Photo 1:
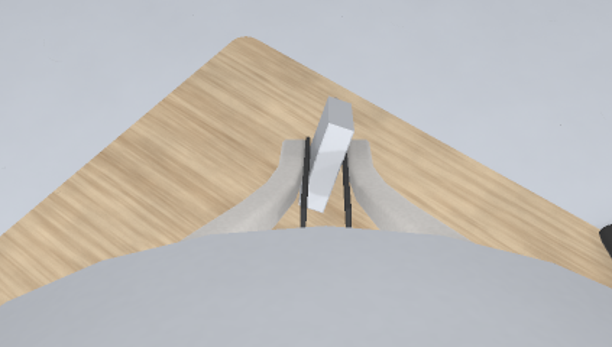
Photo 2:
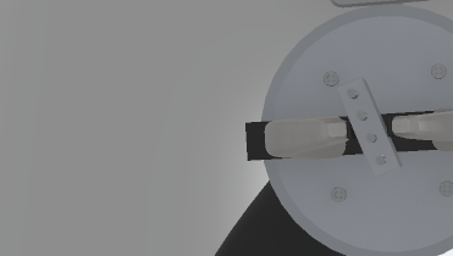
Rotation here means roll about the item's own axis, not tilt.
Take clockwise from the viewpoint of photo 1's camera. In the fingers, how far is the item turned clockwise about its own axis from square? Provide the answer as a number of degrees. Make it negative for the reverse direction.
19
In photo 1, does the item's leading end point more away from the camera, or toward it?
Away
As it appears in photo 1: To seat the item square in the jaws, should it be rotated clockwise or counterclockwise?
Counterclockwise
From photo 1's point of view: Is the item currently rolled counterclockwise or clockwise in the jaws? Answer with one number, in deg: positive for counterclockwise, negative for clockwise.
-19
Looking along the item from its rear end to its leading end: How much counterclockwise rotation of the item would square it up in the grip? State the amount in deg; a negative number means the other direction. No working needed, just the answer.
19
